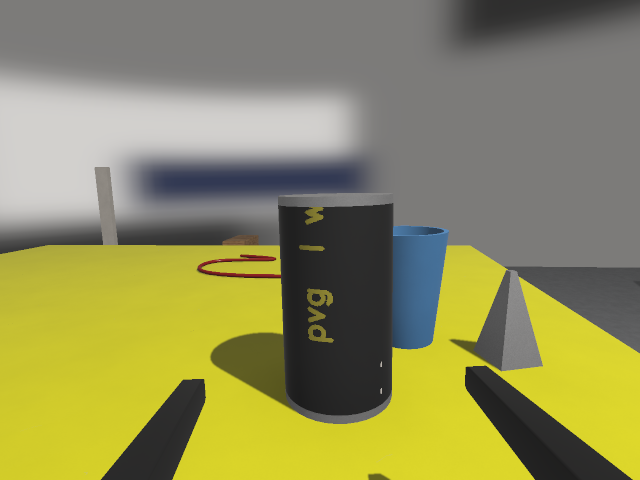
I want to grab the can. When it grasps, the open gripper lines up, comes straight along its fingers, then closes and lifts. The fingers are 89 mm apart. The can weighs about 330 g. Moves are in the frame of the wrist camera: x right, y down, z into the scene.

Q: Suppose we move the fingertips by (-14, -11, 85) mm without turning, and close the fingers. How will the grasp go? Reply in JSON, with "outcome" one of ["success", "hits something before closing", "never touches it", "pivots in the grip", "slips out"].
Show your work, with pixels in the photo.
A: Open fingertips: (228, 307) and (383, 301)
Their height above the table: 60 mm
Way in: a finger hits the can at (387, 301).
Answer: {"outcome": "hits something before closing"}

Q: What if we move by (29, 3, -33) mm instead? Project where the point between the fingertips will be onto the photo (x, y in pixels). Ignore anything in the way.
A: (460, 447)

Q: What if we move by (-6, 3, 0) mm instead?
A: (320, 392)

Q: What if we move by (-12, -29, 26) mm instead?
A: (306, 287)

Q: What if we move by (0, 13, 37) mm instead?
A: (332, 378)
